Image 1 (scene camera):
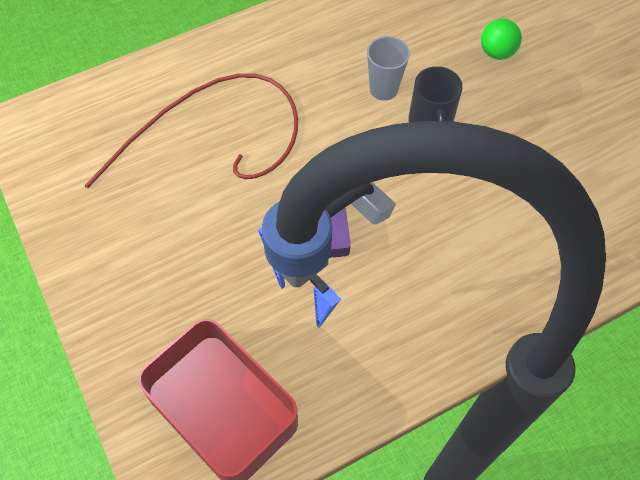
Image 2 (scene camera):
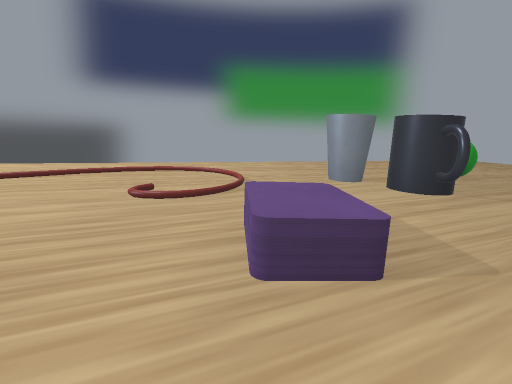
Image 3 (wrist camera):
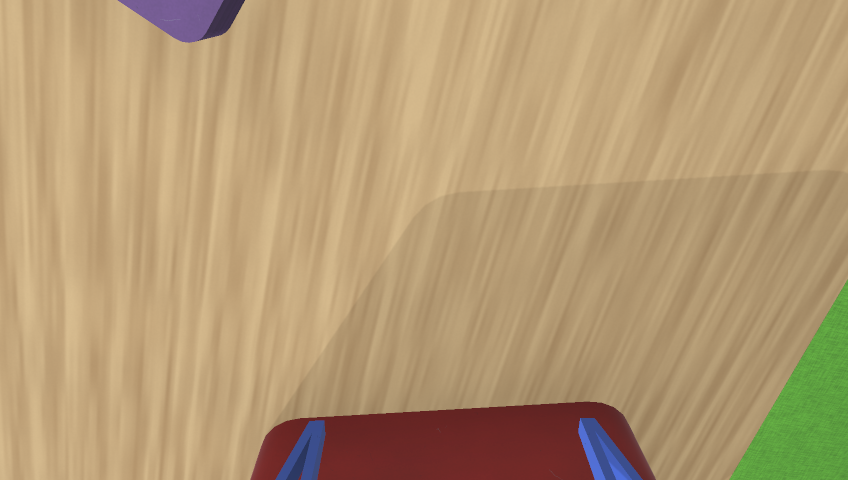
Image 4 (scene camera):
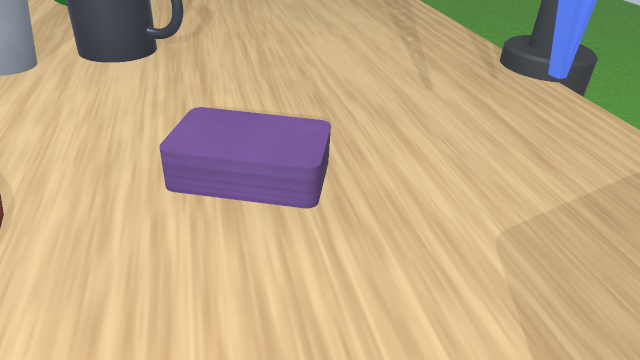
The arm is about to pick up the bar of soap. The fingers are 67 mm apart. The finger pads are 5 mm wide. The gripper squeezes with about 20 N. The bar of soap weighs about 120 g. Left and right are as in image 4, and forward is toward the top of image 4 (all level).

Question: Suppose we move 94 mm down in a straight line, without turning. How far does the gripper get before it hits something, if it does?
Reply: All the way
